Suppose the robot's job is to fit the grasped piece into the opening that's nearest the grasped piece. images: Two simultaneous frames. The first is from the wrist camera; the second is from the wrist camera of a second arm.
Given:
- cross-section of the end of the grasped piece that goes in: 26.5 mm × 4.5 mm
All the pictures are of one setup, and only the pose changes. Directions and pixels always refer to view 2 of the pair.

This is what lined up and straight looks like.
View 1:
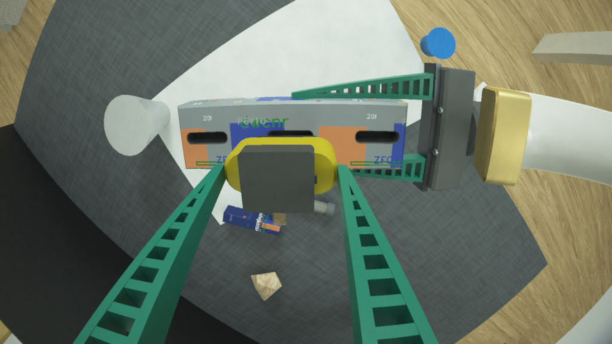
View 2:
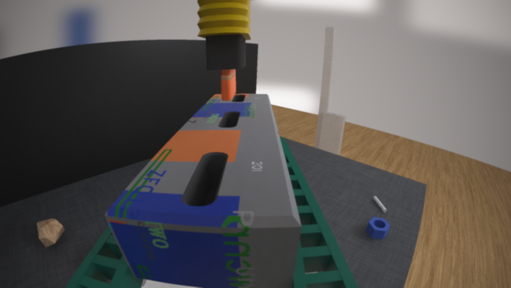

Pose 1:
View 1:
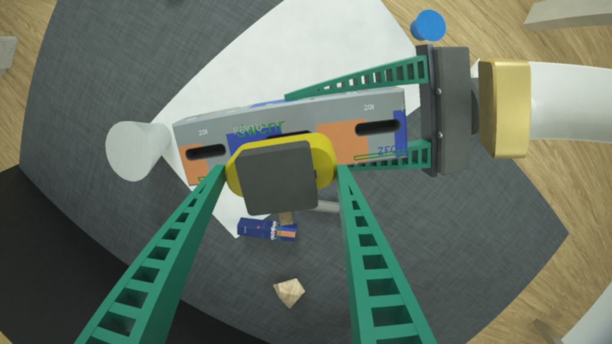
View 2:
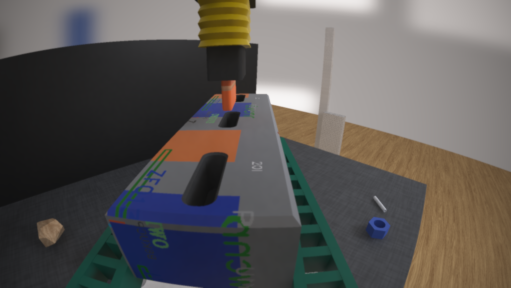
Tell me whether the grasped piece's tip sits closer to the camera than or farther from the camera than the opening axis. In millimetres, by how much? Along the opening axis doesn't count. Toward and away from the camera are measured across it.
0.3 mm farther
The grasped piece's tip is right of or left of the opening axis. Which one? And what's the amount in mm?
0.0 mm
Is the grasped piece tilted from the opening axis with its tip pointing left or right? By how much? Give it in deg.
0°
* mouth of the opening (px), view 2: (230, 118)

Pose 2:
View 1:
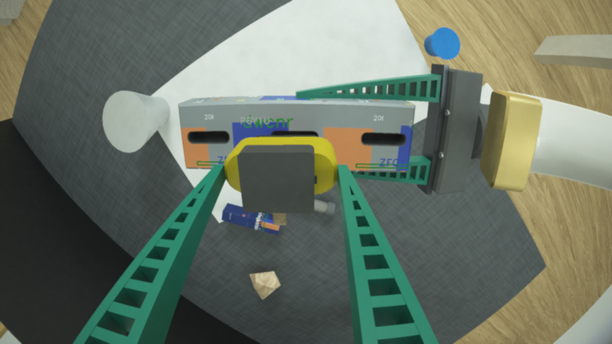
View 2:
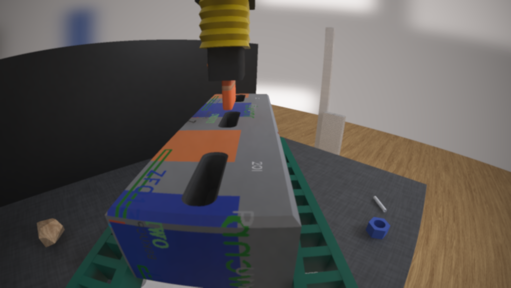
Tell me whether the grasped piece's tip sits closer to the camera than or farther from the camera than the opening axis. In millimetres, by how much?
3.2 mm farther
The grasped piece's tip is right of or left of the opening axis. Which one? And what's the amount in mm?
0.0 mm
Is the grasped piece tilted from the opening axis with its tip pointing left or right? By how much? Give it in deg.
0°
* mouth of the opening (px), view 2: (230, 118)

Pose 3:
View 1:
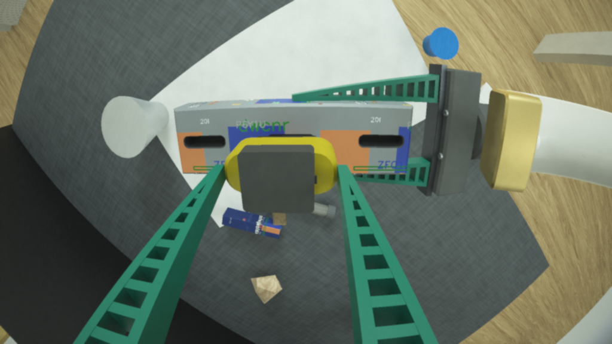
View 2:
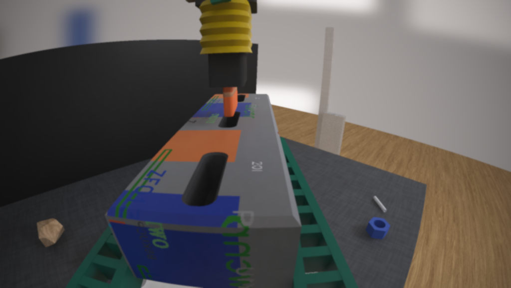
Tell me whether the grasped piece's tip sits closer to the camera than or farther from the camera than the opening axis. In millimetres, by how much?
0.9 mm farther
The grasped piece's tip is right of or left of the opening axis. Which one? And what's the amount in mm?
0.7 mm right
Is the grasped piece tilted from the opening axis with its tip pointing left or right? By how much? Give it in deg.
0°
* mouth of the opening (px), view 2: (230, 118)
